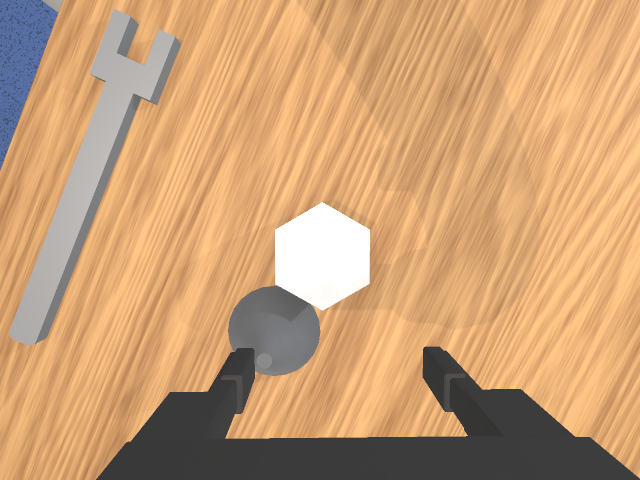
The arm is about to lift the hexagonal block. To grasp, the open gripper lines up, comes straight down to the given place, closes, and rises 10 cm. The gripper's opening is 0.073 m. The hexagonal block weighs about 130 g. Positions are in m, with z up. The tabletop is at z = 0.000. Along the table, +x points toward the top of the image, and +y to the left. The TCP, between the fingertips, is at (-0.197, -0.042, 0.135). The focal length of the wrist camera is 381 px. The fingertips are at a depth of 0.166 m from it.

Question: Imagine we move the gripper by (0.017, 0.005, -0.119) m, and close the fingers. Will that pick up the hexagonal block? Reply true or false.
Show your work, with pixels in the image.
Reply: Open fingertips: (273, 276) and (371, 276)
Their height above the table: 0.016 m
Way in: clear.
The fingers overlap it by 0.023 m from their tips.
Width at the pads: 0.063 m
Once gripped, the pads press on it head-on.
Weight: about 130 g
Center of mass: (322, 253), 0.018 m horizontally from the middle of where it's gripped
The pads can hold that.
Answer: true
